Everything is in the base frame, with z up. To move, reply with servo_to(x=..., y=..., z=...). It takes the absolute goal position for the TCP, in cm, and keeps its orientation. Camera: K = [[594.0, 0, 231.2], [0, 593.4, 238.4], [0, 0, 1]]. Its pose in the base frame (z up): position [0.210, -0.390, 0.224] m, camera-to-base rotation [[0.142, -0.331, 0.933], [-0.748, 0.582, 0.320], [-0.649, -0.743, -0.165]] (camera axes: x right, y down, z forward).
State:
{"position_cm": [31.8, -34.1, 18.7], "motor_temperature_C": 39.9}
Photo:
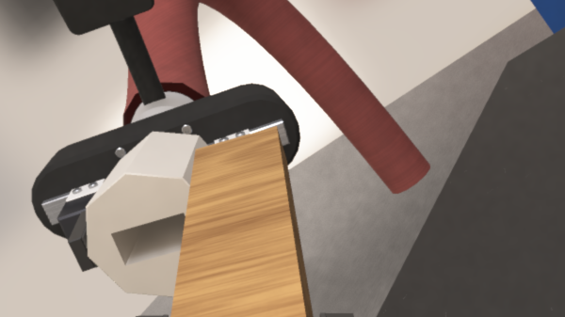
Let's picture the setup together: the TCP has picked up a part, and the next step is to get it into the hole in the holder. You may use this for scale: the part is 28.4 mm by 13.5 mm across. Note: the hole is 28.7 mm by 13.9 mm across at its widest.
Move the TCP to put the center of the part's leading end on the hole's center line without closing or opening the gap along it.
servo_to(x=31.8, y=-29.5, z=18.4)
